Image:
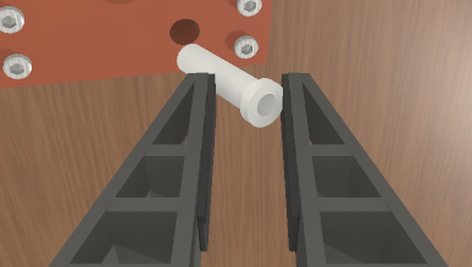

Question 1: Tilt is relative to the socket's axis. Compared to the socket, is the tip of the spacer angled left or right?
Left.
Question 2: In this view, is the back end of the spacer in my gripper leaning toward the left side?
No
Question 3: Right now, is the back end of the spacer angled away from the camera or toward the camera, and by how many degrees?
Toward the camera, 4 degrees
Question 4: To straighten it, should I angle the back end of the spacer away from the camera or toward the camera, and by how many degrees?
Away from the camera, 4 degrees
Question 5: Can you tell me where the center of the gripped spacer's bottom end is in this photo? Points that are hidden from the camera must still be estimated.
(190, 57)
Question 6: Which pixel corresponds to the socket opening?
(184, 32)
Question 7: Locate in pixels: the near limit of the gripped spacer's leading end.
(185, 45)
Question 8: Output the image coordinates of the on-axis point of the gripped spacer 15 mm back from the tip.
(233, 84)
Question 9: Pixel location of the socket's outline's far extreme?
(188, 44)
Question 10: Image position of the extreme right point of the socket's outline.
(199, 27)
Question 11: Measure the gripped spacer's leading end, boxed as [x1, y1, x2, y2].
[177, 43, 202, 72]
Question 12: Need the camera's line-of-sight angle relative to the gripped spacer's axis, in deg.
38
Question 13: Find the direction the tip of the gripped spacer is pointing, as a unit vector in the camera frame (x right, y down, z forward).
[-0.61, -0.30, 0.74]
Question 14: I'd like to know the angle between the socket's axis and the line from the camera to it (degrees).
32
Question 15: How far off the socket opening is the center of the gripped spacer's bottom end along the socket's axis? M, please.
0.0093 m
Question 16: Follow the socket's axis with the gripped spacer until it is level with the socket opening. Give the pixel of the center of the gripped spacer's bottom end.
(182, 34)
